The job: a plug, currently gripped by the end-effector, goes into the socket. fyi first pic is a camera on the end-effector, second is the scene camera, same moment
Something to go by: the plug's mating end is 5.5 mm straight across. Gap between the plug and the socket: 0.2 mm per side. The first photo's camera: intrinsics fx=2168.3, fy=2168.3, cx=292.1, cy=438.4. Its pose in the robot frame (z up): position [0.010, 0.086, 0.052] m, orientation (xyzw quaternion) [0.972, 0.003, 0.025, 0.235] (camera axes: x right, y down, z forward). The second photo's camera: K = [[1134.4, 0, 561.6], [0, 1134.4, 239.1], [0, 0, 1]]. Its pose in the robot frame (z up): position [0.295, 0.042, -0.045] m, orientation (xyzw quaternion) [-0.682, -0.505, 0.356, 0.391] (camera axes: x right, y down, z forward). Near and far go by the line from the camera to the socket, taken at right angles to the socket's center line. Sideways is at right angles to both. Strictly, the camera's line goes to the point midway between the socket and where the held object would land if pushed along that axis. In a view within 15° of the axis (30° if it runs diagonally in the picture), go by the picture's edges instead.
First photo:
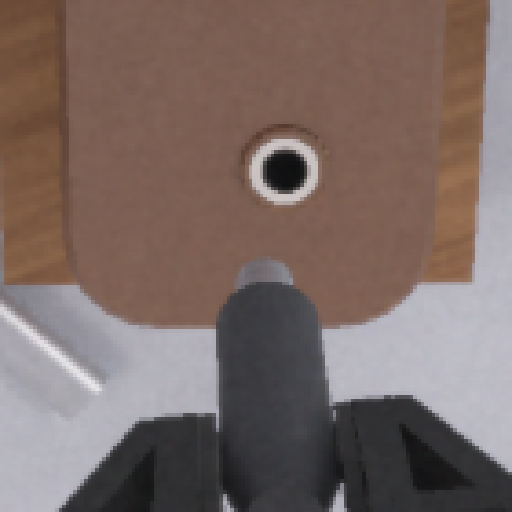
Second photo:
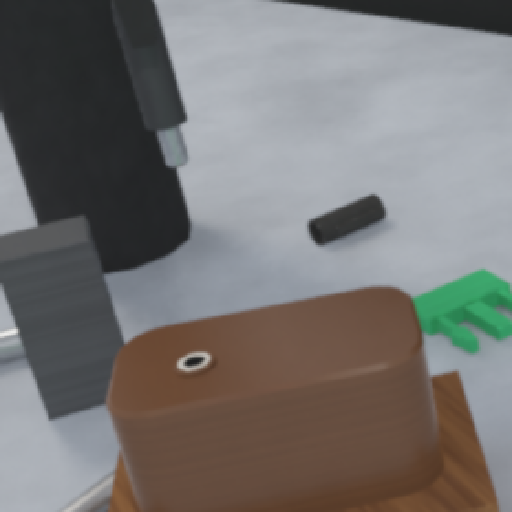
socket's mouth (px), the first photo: [284, 171]
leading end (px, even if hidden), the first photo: [263, 280]
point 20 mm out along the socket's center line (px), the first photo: [292, 232]
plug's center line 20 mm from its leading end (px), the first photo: [271, 372]
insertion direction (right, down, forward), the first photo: [-0.05, -0.46, 0.89]
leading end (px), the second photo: [178, 164]
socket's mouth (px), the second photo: [194, 361]
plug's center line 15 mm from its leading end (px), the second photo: [162, 107]
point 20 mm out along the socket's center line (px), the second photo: [175, 295]
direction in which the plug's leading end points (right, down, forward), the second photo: [0.11, 0.89, 0.45]
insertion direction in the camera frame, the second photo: [0.09, 0.89, 0.44]
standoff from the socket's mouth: 52.8 mm
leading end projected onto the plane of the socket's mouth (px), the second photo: [226, 346]
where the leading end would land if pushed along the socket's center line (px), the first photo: [248, 106]
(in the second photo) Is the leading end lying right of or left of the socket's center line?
right
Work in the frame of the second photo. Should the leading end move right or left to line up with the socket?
left
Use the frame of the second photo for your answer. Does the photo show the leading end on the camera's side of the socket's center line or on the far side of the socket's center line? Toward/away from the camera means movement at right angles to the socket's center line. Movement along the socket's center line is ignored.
far side
